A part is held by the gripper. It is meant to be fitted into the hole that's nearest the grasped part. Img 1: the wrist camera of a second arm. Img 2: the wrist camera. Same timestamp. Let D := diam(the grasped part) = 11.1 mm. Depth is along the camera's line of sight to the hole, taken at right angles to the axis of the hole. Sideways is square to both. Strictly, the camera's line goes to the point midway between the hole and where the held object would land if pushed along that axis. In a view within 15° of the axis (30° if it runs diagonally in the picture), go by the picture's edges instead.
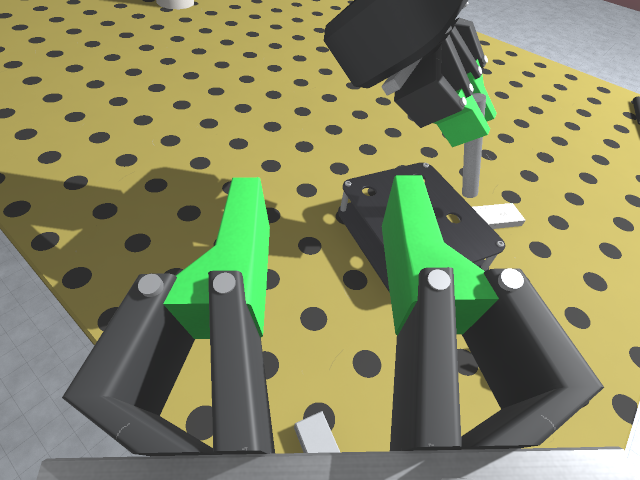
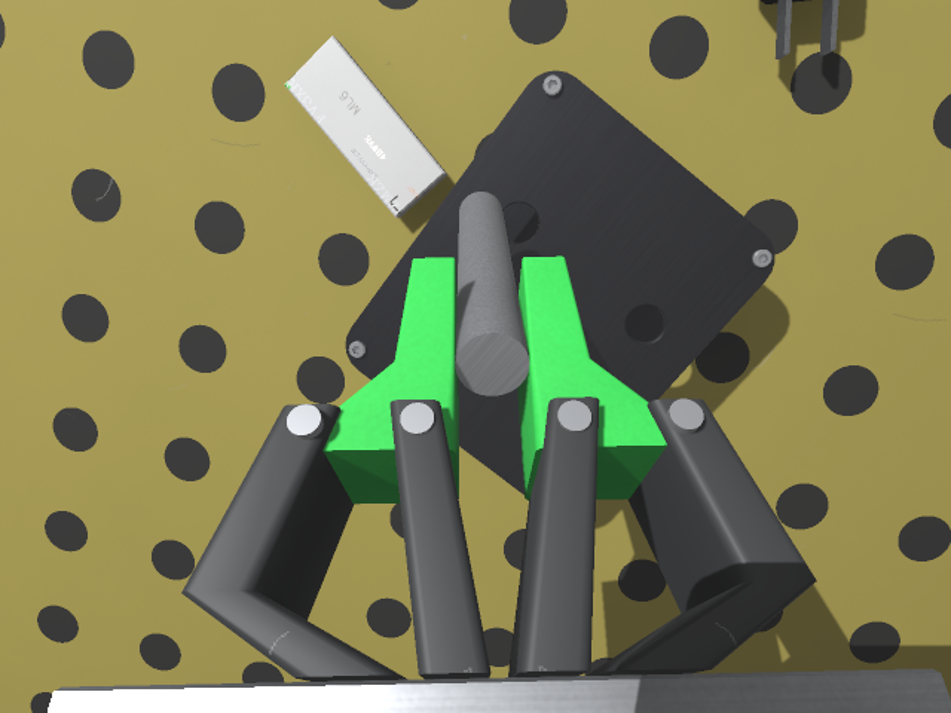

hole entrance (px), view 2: (518, 223)
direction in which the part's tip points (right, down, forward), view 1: [0.22, 0.68, 0.70]
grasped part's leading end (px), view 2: (480, 213)
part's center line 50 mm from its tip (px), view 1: (473, 133)
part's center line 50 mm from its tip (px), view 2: (487, 295)
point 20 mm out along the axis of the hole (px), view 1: (463, 197)
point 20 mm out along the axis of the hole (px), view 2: (517, 224)
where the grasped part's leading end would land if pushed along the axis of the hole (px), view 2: (485, 213)
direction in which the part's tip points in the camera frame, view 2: [-0.02, -0.51, 0.86]
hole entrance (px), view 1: (454, 217)
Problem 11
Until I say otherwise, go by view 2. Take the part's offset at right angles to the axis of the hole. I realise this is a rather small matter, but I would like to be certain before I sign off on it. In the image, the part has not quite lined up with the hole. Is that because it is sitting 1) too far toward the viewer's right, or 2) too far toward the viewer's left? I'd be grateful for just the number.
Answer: 2
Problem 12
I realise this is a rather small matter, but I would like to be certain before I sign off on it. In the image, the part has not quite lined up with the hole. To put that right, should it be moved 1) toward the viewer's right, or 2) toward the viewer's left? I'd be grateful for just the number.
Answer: 1
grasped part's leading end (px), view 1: (470, 193)
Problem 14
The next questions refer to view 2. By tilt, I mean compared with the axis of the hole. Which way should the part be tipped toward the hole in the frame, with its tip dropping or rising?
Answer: dropping
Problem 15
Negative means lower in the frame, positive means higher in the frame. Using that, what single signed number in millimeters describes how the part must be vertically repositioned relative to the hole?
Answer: -2.8 mm
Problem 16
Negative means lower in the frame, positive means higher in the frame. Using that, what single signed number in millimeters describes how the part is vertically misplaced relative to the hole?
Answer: +2.8 mm
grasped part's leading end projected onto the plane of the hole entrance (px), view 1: (460, 211)
